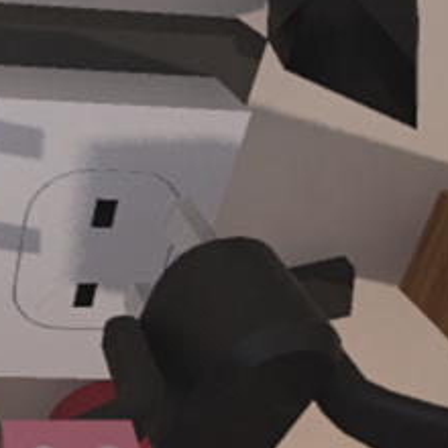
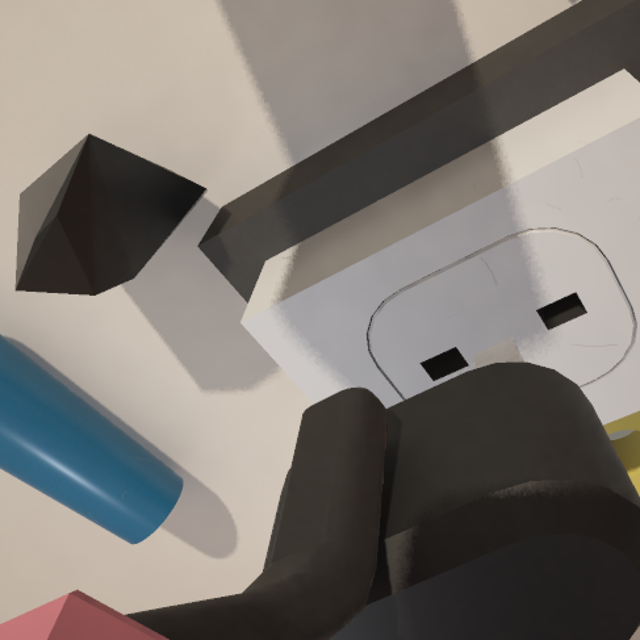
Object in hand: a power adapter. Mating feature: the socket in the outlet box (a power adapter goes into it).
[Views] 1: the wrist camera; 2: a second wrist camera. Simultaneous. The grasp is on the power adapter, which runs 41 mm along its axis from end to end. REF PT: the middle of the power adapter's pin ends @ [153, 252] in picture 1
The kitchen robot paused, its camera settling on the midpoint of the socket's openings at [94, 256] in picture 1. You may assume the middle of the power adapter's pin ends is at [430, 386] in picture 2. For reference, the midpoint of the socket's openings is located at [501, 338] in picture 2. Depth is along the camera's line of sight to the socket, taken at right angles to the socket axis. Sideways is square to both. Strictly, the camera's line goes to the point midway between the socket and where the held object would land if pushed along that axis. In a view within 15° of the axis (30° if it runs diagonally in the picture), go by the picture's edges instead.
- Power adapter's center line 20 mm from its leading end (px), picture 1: [195, 324]
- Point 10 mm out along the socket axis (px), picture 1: [104, 282]
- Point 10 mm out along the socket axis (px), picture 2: [509, 379]
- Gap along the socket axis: 12.9 mm
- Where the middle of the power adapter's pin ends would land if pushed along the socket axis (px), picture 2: [429, 332]
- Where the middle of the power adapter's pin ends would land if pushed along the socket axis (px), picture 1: [135, 219]
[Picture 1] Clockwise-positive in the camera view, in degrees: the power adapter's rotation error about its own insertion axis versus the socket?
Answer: 4°
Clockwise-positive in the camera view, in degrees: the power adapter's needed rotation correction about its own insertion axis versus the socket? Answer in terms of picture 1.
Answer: -4°
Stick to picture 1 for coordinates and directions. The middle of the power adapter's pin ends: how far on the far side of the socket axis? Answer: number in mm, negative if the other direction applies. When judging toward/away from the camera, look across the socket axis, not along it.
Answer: -4.4
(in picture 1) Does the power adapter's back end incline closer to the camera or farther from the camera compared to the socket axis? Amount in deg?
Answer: 10° farther
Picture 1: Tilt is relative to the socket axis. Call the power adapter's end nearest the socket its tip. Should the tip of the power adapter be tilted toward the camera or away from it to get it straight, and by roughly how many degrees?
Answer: Away from the camera, 10°
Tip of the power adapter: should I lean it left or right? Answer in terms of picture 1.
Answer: Right.
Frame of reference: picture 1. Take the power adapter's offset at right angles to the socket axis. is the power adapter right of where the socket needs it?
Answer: yes
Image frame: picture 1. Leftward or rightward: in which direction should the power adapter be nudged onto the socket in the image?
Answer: Leftward
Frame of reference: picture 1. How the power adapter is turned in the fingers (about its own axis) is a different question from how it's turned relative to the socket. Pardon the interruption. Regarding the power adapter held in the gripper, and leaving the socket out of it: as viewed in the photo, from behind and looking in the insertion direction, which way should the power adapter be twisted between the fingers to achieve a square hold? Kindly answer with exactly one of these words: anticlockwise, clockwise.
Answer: anticlockwise
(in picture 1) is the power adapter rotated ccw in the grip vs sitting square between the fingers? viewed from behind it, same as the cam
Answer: no
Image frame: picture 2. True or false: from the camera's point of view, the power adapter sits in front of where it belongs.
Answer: True
